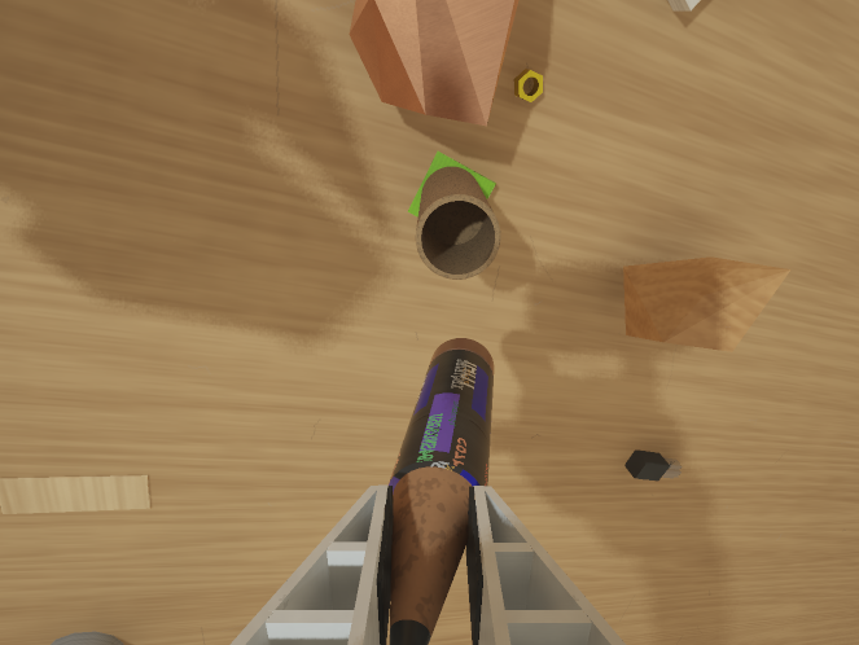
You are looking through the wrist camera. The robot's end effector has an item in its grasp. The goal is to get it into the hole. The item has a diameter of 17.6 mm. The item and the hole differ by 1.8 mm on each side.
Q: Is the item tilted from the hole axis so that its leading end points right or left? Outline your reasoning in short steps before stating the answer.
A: Leading end at x=462, y=366
50 mm back along its center line: x=441, y=473
If it were straight, that would be at x=474, y=486
The difference has a component of 31.2 px left
At about 5.28 px/mm, that's 31.2 / 5.28 = 5.9 mm
Its rear end leans asin(5.9 / 50) = 7° that way, so its leading end points right
Answer: right
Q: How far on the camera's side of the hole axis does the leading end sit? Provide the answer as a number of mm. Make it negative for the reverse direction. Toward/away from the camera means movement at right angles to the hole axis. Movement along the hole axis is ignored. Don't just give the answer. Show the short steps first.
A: Leading end at x=462, y=366, hole at x=458, y=238
Gap along the axis ≈ 20.9 mm
Pushed straight in, it lands at x=459, y=335
Its miss has a component of 96.0 px away from the camera
Scale that way ≈ 3.18 px/mm
Offset = 96.0 / 3.18 = 30.2 mm
Answer: -30.2
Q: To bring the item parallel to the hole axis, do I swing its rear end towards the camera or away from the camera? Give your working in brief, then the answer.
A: Leading end at x=462, y=366
50 mm back along its center line: x=441, y=473
If it were straight, that would be at x=474, y=486
The difference has a component of 15.4 px towards the camera
At about 4.18 px/mm, that's 15.4 / 4.18 = 3.7 mm
Its rear end leans asin(3.7 / 50) = 4° that way, so its leading end points away from the camera
Answer: away
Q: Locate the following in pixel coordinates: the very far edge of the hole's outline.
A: x=462, y=274
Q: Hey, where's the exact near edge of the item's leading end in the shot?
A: x=459, y=340
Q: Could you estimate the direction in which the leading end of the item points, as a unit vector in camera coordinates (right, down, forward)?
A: [0.12, -0.39, 0.91]
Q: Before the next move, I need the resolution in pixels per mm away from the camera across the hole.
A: 3.5
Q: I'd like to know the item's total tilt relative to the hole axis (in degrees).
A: 8°
